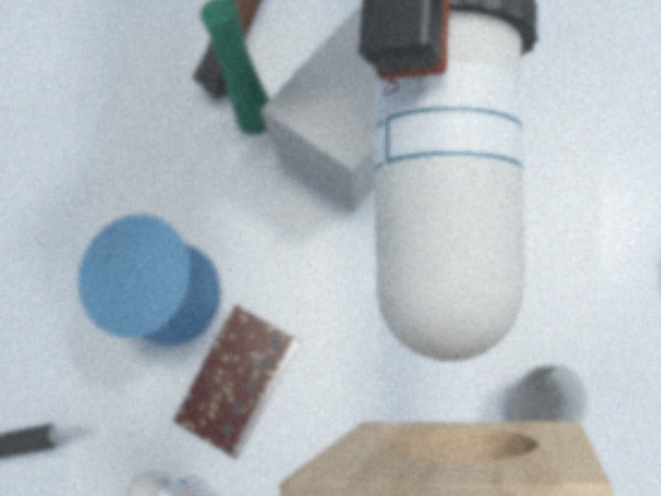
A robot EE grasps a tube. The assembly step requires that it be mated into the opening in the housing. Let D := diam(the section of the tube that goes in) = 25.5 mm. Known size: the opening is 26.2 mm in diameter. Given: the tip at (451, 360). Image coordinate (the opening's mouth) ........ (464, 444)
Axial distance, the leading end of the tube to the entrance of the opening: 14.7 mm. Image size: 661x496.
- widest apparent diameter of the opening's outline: 148 px
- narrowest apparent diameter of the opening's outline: 32 px
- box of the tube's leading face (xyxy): [436, 359, 465, 361]
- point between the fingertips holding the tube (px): (442, 107)
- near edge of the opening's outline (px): (465, 462)
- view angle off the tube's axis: 85.2°
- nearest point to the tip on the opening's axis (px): (462, 360)
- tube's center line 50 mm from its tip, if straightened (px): (448, 81)
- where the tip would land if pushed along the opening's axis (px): (452, 443)
